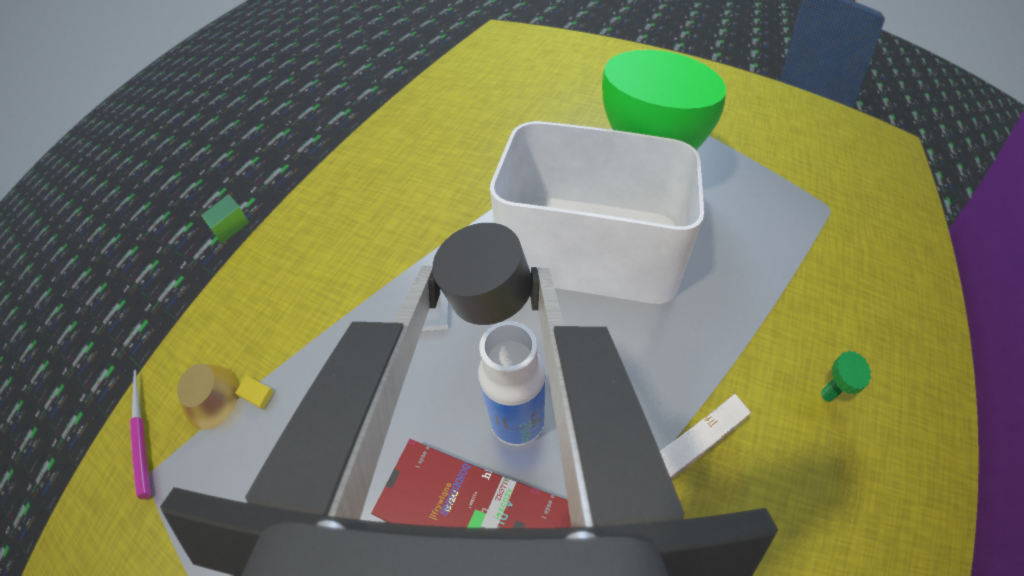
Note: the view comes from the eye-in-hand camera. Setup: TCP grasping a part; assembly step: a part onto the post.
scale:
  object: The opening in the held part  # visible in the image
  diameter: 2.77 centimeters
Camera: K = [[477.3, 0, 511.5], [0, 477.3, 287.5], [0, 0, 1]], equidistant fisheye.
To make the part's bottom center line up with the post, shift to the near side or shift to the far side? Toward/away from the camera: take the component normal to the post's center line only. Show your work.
Bottom at [490, 288], post at [508, 345]
Gap along the axis ≈ 46.2 mm
Pushed straight on, it lands at [499, 349]
Its miss has a component of 2.9 px to the near side
Scale that way ≈ 1.91 px/mm
Offset = 2.9 / 1.91 = 1.5 mm
=> far side

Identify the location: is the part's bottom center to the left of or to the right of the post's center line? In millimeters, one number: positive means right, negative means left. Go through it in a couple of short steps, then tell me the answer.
Bottom at [490, 288], post at [508, 345]
Gap along the axis ≈ 46.2 mm
Pushed straight on, it lands at [499, 349]
Its miss has a component of 8.8 px left
Scale that way ≈ 2.21 px/mm
Offset = 8.8 / 2.21 = 4.0 mm
=> -4.0
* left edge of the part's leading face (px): [450, 298]
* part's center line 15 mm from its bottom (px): [479, 264]
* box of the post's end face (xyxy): [480, 321, 536, 370]
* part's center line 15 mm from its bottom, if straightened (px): [487, 262]
